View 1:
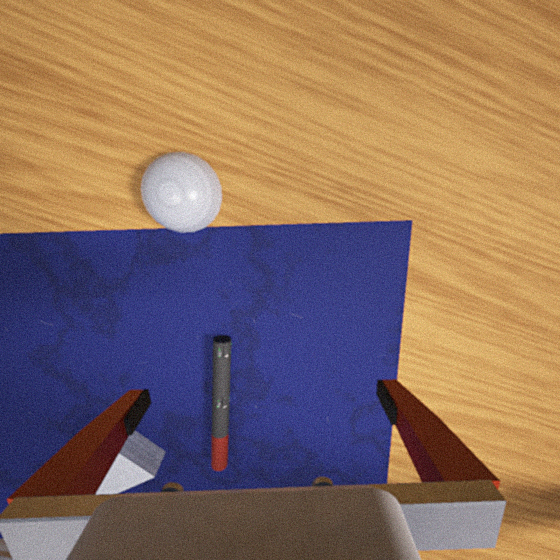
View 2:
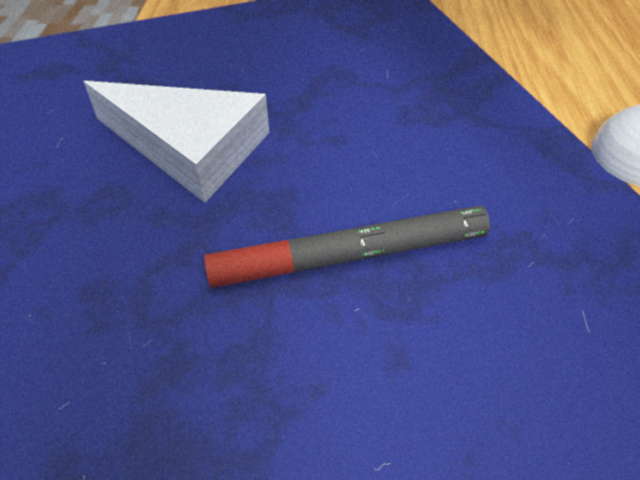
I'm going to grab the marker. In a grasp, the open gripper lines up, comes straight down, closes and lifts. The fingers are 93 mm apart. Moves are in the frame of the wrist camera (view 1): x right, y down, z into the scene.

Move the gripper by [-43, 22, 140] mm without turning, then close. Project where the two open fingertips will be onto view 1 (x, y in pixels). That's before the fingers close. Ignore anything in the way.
[172, 357] and [276, 352]

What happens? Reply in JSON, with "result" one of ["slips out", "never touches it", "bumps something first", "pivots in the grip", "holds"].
{"result": "holds"}

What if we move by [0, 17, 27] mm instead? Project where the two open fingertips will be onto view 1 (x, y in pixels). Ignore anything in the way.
[174, 407] and [358, 400]

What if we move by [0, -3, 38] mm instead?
[182, 362] and [352, 355]
